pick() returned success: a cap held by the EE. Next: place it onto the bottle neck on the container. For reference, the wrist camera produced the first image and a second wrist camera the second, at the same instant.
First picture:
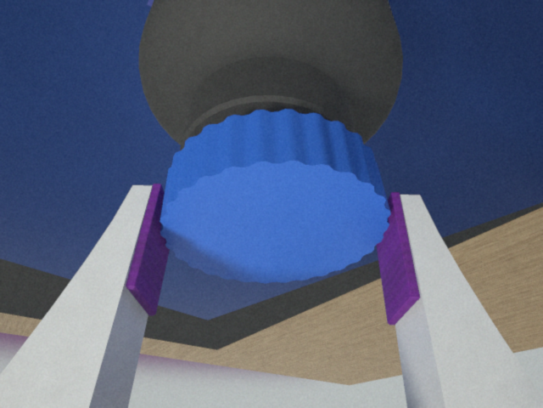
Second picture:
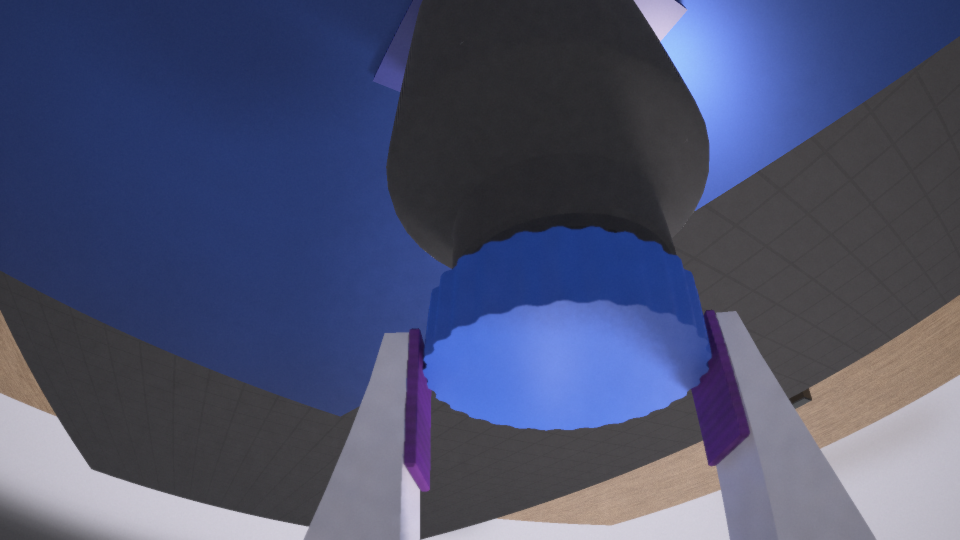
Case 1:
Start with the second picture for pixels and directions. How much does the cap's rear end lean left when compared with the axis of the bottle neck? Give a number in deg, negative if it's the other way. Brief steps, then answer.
Leading end at x=564, y=317
10 mm back along its center line: x=567, y=371
If it were straight, that would be at x=570, y=370
The difference has a component of 3.3 px left
At about 6.42 px/mm, that's 3.3 / 6.42 = 0.5 mm
Its rear end leans asin(0.5 / 10) = 3° that way, so its leading end points right
Final answer: 3
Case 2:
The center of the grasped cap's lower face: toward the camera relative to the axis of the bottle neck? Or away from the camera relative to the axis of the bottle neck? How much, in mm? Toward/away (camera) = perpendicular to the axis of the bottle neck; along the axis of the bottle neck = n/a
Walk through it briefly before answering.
The second picture: leading end at x=564, y=317, bottle neck at x=566, y=290
The first picture: leading end at x=273, y=190, bottle neck at x=268, y=169
Let g be the gap along the axis, d the offset away from the second picture's camera, and s the offset to the right in the second picture
s ≈ -1.0 mm
In the second picture it looks 4.3 mm out along the axis: 0.82 g + 0.58 d = 4.3
In the first picture it looks 4.5 mm out along the axis: 0.76 g - 0.64 d + 0.11 s = 4.5
Solving: g = 5.6 mm, d = -0.5 mm
Final answer: Toward, 0.5 mm
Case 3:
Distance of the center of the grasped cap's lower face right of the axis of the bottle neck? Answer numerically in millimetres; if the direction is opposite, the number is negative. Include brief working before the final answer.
Leading end at x=564, y=317, bottle neck at x=566, y=290
Gap along the axis ≈ 5.7 mm
Pushed straight on, it lands at x=560, y=289
Its miss has a component of 5.8 px left
Scale that way ≈ 5.78 px/mm
Offset = 5.8 / 5.78 = 1.0 mm
Final answer: -1.0
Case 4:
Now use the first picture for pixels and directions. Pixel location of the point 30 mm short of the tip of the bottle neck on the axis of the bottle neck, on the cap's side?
x=266, y=297
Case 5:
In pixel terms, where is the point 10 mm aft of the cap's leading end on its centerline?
x=275, y=229
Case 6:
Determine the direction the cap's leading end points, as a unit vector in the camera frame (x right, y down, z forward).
[-0.04, -0.81, 0.58]
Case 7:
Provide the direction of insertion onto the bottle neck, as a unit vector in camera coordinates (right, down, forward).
[0.01, -0.82, 0.57]
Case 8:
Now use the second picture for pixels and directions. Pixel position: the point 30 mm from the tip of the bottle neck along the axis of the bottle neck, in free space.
x=585, y=458
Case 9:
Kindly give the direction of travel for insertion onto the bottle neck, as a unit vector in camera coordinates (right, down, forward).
[-0.01, -0.78, 0.62]
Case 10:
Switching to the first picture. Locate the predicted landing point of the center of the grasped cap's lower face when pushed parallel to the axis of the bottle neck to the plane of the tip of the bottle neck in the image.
x=273, y=170
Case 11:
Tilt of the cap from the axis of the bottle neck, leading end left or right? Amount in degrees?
Left, 3 degrees
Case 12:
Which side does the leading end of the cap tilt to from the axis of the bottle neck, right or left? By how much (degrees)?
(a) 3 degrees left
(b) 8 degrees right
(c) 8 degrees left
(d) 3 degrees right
a
